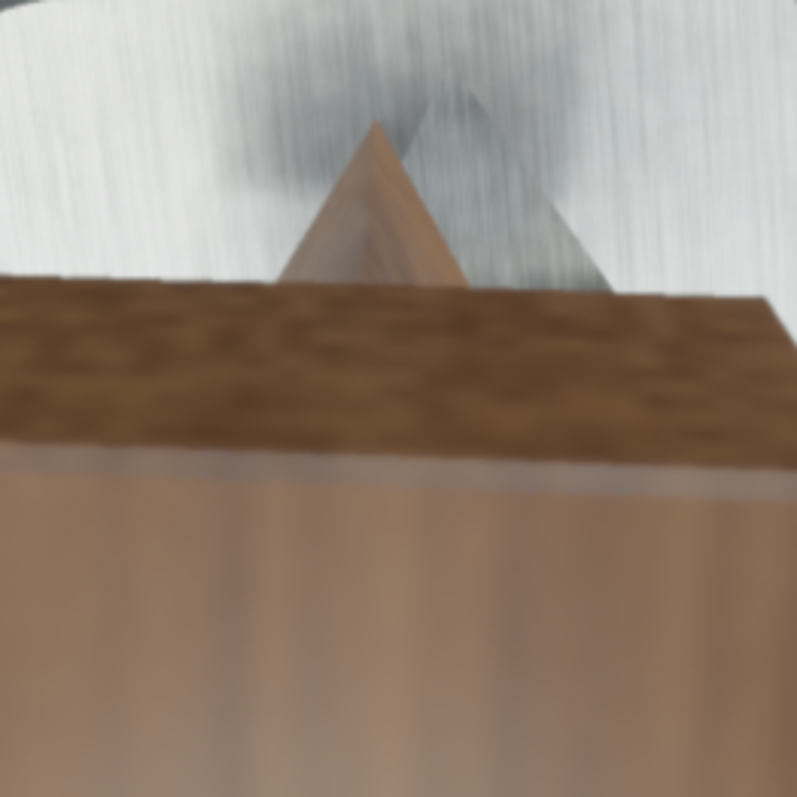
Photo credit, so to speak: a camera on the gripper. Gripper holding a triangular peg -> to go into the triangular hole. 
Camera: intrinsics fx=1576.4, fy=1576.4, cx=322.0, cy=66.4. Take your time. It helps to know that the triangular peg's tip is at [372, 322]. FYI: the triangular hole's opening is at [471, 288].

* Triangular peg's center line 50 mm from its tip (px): [355, 577]
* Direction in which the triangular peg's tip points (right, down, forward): [0.05, -0.20, 0.98]
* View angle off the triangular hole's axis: 19.6 deg
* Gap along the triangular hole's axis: 15.1 mm
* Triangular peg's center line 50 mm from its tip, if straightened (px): [338, 580]
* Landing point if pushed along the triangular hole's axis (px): [378, 273]

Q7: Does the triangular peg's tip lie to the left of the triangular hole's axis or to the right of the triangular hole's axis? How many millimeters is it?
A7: Left, 10.2 mm

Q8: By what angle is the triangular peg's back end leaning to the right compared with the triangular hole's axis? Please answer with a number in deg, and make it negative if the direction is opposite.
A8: 1.3

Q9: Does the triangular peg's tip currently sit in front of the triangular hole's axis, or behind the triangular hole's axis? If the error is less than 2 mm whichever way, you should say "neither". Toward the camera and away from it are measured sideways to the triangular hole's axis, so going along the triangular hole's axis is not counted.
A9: neither

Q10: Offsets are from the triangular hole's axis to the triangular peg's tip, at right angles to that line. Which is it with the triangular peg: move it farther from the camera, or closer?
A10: Move it farther from the camera, 1.3 mm.

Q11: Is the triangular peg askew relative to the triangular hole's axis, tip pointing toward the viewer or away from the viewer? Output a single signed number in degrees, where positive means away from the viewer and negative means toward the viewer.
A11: 0.4

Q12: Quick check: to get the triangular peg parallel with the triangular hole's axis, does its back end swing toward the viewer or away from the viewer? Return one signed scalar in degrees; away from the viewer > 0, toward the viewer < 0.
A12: 0.4

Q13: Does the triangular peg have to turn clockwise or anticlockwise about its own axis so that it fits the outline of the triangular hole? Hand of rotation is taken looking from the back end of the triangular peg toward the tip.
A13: Anticlockwise
